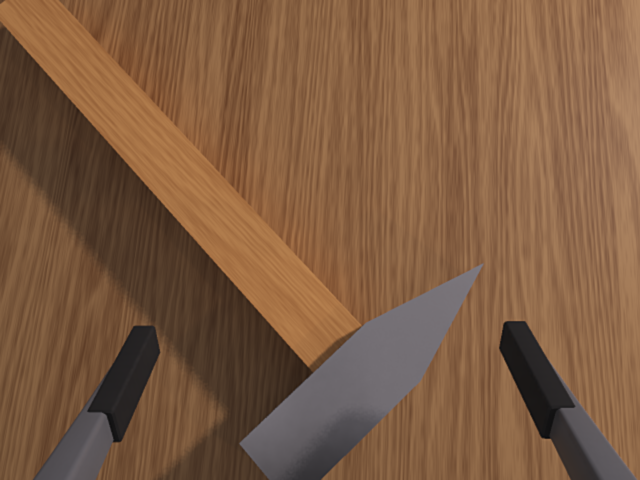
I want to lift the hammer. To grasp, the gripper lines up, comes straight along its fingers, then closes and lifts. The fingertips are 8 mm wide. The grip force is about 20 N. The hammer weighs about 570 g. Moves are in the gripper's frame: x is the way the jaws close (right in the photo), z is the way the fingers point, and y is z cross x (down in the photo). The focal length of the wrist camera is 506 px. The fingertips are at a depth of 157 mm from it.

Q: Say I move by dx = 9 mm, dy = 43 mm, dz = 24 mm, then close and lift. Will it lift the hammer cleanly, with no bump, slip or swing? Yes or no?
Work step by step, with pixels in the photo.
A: Open fingertips: (217, 388) and (489, 385)
Their height above the table: 9 mm
Way in: clear.
The fingers overlap it by 28 mm from their tips.
Width at the pads: 59 mm
Once gripped, the pads press on it head-on.
Weight: about 570 g
Center of mass: (332, 356)
The pads can hold that.
Answer: Yes
